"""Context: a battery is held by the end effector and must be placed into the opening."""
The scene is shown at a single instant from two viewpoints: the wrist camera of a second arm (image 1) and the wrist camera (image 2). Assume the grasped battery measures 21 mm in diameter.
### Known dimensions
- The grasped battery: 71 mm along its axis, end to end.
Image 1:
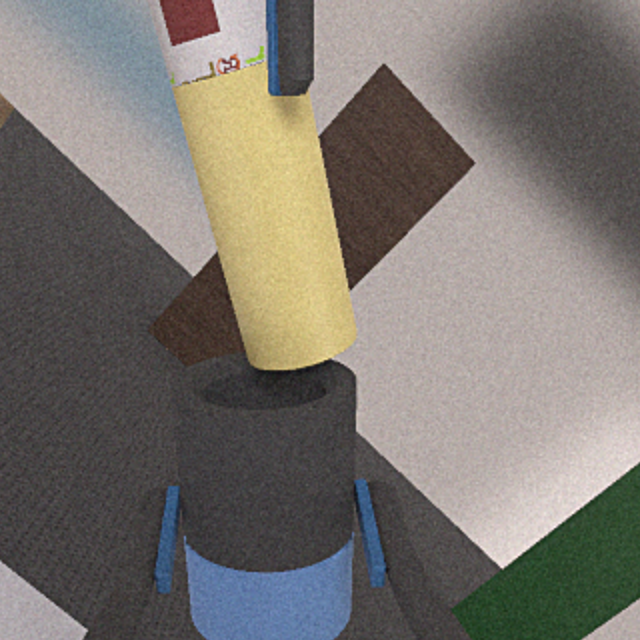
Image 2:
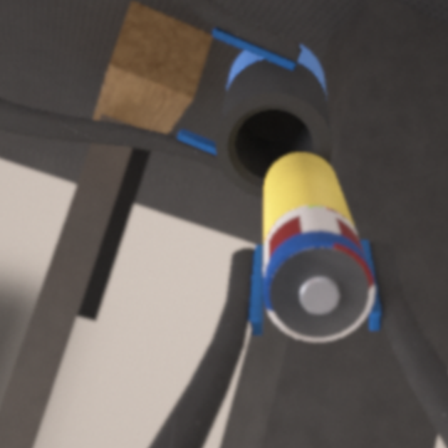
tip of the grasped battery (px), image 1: [302, 346]
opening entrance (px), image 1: [263, 380]
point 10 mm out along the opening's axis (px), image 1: [261, 325]
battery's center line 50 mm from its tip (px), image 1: [232, 54]
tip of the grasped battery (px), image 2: [300, 187]
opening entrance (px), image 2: [273, 148]
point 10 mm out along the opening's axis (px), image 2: [273, 165]
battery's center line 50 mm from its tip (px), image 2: [312, 253]
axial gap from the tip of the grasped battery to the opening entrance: 2.2 mm
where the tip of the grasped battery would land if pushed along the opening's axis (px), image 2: [300, 184]
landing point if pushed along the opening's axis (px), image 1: [302, 358]
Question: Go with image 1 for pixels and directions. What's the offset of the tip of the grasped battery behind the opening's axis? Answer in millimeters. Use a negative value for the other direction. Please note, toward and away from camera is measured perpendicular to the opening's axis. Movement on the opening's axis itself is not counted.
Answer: 11.6
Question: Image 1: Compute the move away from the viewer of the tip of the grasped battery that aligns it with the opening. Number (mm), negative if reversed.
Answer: -11.6
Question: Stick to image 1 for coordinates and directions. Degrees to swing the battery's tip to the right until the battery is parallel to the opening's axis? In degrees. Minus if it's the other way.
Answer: -12.3
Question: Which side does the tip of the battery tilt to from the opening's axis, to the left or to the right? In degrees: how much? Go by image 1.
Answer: right, 12.3 degrees
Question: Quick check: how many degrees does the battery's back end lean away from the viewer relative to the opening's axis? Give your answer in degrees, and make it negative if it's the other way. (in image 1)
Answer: -3.3
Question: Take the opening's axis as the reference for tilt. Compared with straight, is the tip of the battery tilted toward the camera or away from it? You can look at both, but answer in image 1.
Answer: The tip is tilted 3.3° away from the camera.
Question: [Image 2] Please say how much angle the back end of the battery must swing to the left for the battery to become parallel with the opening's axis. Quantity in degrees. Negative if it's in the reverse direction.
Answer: 1.9
